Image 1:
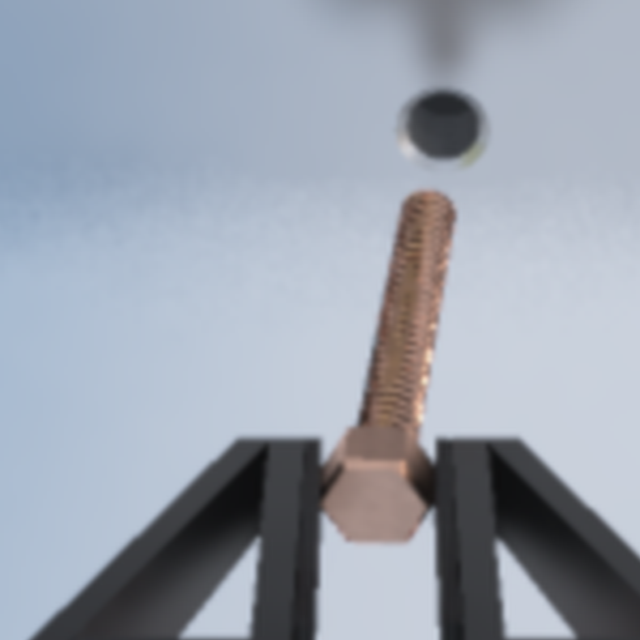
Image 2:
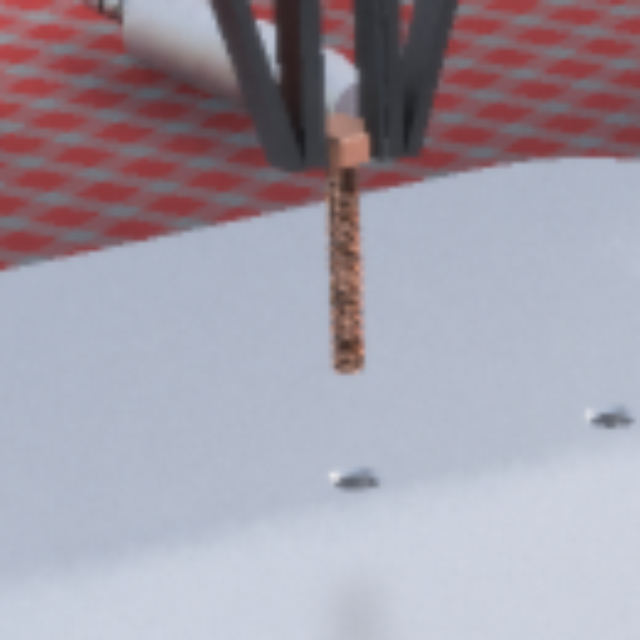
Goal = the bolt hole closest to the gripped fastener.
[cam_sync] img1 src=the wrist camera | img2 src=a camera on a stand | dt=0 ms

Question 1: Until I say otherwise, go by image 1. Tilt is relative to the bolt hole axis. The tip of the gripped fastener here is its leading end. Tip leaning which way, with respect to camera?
Toward the camera.

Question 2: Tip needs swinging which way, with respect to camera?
Away from the camera.

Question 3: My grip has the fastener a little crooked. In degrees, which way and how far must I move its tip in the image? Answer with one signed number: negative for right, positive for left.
3°

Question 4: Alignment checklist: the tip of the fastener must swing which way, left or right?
left

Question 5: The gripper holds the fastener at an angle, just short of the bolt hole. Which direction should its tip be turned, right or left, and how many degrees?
Left, 3 degrees
